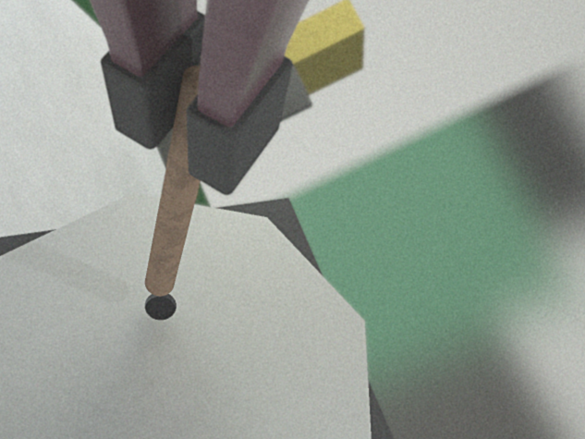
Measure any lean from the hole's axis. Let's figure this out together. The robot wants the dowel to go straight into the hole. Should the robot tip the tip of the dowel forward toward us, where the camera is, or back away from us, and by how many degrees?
Back away from us, 2 degrees.
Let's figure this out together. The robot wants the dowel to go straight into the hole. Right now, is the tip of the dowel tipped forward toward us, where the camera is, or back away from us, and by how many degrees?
Forward toward us, 2 degrees.
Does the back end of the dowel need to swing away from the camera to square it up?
No
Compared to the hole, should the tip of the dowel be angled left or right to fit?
Right.
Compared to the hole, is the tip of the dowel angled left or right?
Left.
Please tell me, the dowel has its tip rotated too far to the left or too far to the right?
Too far to the left.
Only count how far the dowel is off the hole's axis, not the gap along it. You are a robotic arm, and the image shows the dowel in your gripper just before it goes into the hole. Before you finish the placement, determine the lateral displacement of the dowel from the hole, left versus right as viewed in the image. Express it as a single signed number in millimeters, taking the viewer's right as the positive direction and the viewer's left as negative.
-1.1 mm
